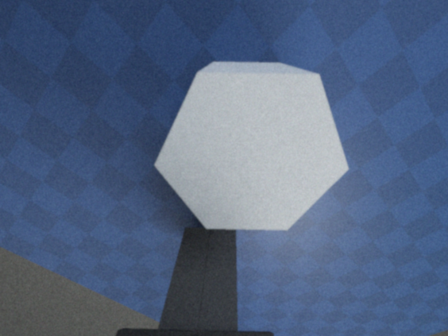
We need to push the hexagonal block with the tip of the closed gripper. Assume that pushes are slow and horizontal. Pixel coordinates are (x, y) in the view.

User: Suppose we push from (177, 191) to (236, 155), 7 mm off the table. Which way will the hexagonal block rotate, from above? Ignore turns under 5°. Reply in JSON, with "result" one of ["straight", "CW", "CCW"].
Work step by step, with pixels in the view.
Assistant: In the view, it goes mostly right.
The center of mass is at (246, 137). Projected to the push's height, it's at (244, 125).
The push's line passes below the center of mass.
Pushing right, below the center of mass, turns it counterclockwise.
Answer: {"result": "CCW"}
